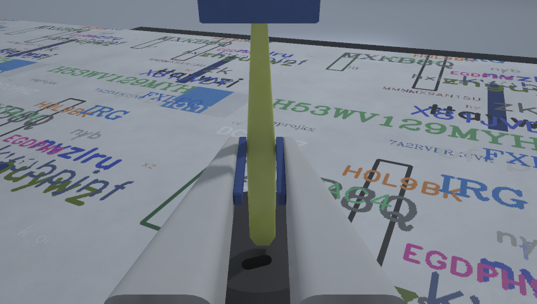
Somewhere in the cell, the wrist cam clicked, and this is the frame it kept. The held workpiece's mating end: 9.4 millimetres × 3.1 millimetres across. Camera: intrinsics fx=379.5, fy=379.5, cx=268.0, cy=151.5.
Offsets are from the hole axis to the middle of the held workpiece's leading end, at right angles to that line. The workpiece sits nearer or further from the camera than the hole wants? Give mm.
Further, 6.5 mm.
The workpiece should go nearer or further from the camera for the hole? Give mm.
Nearer, 6.5 mm.
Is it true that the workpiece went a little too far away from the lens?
Yes
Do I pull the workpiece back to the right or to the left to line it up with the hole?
left
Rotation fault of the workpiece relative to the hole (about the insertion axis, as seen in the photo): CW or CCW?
CW
